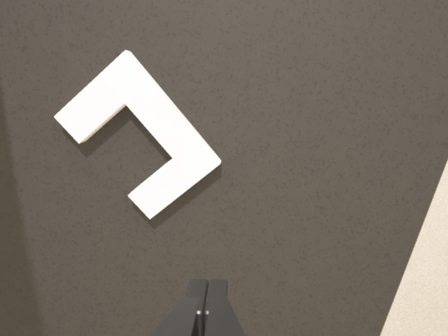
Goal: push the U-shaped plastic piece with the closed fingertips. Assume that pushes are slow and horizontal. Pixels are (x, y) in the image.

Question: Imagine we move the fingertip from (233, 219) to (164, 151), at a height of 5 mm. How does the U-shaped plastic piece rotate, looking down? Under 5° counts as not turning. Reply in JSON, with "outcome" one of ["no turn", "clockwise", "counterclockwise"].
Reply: {"outcome": "no turn"}
